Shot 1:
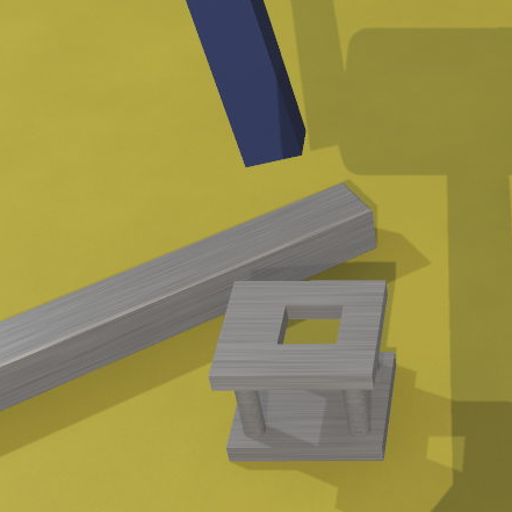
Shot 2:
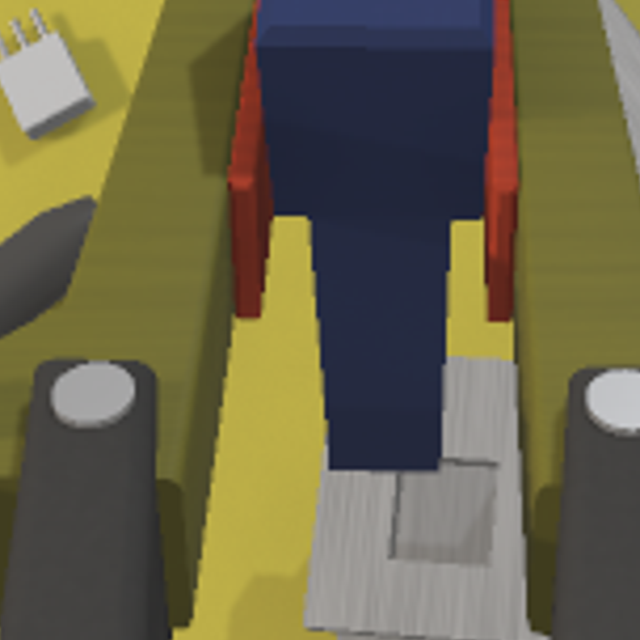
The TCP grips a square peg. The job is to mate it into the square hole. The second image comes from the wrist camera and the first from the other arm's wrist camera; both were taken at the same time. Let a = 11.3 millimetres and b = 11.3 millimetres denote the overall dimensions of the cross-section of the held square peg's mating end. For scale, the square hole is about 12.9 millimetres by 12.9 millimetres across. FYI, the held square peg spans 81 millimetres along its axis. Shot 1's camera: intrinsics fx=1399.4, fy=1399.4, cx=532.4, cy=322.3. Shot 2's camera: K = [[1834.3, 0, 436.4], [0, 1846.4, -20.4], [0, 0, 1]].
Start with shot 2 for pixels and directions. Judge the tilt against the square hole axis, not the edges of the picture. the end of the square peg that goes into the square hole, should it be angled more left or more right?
right
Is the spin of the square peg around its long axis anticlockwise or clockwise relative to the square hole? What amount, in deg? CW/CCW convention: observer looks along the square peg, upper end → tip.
Anticlockwise, 6 deg
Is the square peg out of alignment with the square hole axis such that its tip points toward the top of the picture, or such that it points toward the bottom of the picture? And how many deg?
Down, 10 deg
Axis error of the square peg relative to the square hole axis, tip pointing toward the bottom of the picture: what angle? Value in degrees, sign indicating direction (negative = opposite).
10
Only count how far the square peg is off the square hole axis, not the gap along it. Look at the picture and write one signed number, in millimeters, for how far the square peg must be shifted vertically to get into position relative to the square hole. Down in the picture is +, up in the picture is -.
+1 mm
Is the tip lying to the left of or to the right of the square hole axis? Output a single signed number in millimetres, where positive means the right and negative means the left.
0
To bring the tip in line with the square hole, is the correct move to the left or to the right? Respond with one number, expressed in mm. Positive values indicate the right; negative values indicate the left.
0
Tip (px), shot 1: (276, 148)
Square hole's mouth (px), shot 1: (310, 324)
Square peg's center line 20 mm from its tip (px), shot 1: (244, 55)
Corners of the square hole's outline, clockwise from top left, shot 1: (285, 304), (343, 304), (336, 343), (276, 344)
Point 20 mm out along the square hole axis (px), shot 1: (298, 253)
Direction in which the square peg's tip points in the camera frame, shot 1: [0.20, 0.82, 0.54]
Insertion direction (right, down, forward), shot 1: [0.02, 0.75, 0.66]
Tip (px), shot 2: (386, 418)
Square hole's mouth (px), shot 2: (443, 510)
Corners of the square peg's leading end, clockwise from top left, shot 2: (334, 367), (441, 368), (440, 472), (329, 470)
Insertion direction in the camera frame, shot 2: [0.14, 0.44, 0.89]
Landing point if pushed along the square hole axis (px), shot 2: (446, 503)
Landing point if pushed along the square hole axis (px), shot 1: (306, 323)
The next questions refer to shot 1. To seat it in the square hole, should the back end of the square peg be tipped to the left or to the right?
right
